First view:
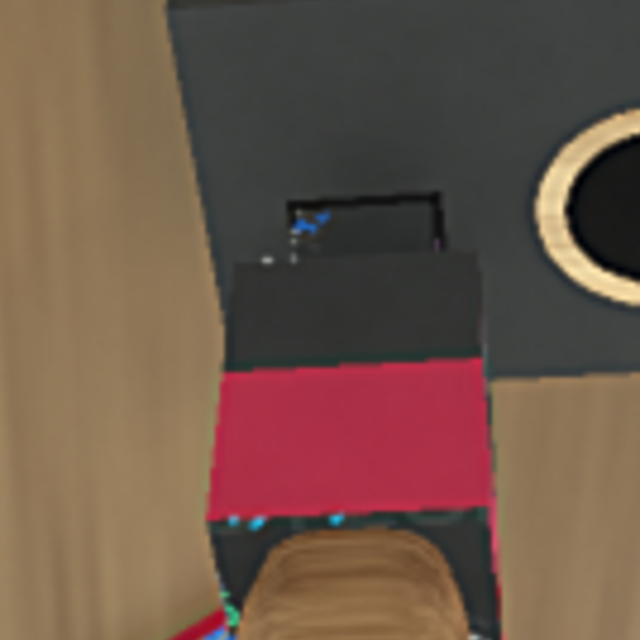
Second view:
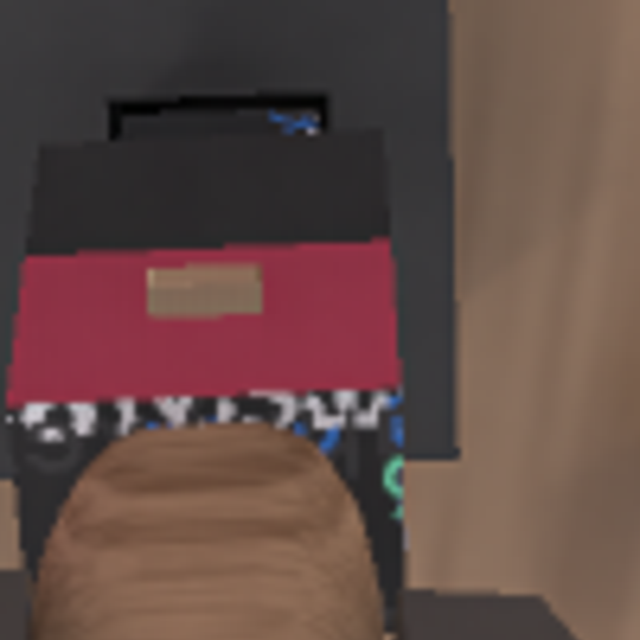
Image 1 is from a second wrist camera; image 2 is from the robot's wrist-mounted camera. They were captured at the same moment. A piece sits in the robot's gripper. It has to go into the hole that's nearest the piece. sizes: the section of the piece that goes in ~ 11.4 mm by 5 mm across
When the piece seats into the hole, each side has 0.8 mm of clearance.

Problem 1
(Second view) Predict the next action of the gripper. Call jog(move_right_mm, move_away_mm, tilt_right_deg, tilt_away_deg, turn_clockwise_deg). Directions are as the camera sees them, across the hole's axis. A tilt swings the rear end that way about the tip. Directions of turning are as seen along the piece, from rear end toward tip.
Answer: jog(0.0, 0.0, 0, 0, 0)
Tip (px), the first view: (366, 228)
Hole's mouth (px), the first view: (367, 226)
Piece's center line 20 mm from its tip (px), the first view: (362, 404)
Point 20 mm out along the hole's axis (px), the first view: (362, 403)
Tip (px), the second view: (221, 146)
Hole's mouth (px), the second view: (221, 144)
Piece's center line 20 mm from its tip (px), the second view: (216, 332)
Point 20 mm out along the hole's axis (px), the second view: (216, 331)
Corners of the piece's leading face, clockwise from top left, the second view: (126, 114), (311, 107), (314, 176), (132, 184)
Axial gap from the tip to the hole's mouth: 0.2 mm
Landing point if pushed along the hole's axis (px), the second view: (221, 144)
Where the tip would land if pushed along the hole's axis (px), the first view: (366, 226)
